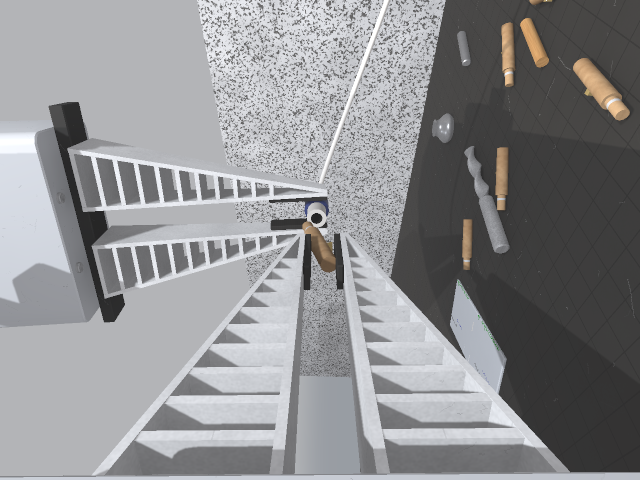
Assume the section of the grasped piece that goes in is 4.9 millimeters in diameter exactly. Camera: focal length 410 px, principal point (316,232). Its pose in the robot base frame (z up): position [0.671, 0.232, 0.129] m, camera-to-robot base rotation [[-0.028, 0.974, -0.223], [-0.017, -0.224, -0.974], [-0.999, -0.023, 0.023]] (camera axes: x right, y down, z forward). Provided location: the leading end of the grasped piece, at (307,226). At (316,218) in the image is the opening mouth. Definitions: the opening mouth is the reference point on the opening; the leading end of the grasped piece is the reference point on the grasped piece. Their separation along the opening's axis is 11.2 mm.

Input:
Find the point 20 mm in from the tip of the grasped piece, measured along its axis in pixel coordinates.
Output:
(317,243)
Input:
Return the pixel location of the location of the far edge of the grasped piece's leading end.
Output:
(307,231)
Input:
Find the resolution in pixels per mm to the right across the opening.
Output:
2.1
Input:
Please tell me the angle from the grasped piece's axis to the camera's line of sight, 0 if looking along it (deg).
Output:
25
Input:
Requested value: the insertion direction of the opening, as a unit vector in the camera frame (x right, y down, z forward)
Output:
[0.00, -0.39, 0.92]
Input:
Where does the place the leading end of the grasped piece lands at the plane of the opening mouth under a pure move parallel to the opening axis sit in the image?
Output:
(307,217)
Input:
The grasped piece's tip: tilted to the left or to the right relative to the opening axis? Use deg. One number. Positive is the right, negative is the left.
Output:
-13
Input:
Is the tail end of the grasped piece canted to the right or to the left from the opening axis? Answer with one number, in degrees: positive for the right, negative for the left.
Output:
13
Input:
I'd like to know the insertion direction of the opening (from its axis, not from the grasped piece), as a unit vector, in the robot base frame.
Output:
[-0.58, -0.81, 0.03]
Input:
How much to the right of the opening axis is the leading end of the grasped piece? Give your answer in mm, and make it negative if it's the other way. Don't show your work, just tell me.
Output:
-4.2
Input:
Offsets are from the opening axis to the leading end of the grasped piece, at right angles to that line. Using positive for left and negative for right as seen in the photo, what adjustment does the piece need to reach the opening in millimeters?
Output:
-4.2 mm
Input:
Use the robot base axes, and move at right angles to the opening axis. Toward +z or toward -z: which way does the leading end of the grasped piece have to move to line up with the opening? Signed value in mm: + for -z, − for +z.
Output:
4.2
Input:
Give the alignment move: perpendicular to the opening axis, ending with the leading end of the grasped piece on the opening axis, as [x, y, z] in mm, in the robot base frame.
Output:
[0.3, -0.3, -4.2]
